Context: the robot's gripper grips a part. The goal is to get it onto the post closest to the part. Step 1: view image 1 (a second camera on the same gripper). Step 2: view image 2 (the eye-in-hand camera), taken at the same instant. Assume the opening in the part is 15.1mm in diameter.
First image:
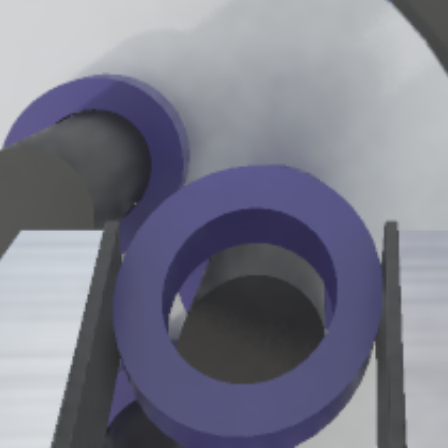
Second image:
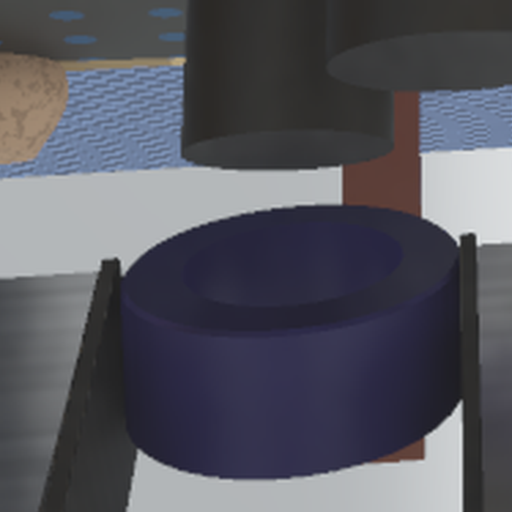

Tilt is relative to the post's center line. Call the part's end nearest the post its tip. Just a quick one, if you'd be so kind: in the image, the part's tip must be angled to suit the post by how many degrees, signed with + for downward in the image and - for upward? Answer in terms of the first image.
-28°
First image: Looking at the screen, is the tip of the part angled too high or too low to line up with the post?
Too low
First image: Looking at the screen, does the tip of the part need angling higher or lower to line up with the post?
Higher
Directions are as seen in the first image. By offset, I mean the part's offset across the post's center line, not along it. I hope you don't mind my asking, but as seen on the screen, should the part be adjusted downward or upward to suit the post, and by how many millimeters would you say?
Downward, 4.2 mm
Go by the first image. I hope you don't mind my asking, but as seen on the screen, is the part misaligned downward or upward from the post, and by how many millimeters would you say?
Upward, 4.2 mm
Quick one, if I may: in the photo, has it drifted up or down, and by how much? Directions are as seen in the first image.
Up, 4.2 mm
